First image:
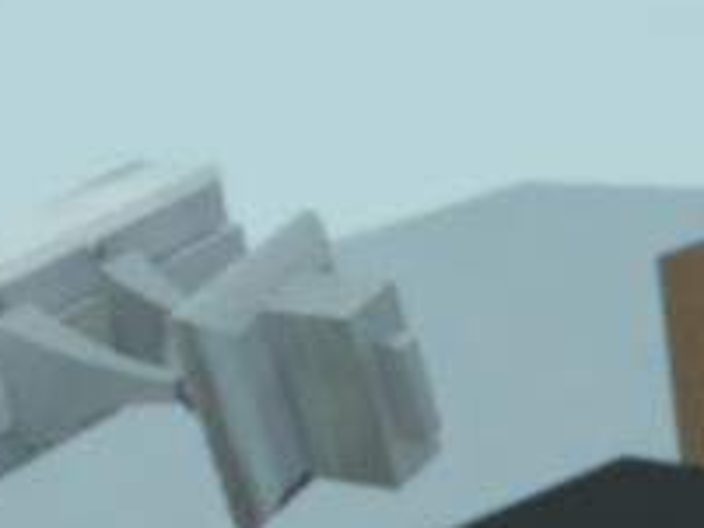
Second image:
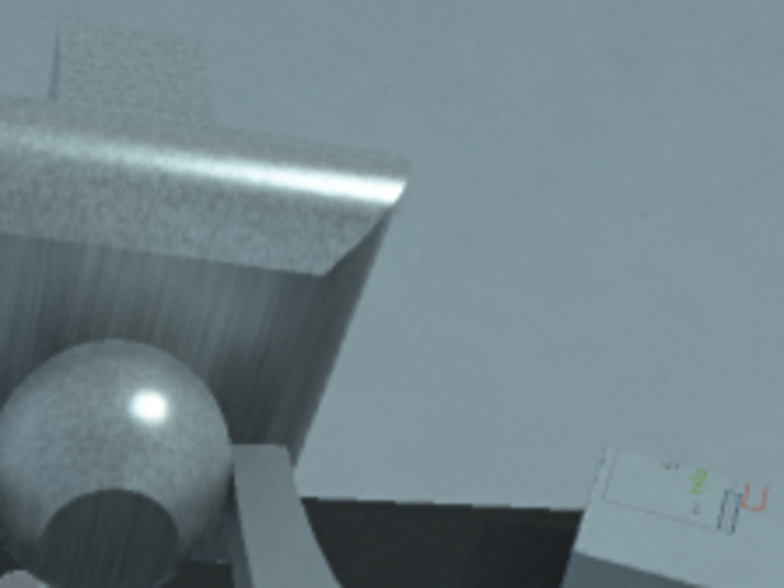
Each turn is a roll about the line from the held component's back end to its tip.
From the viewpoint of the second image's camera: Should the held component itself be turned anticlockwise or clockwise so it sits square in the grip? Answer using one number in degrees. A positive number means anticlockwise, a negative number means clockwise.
9
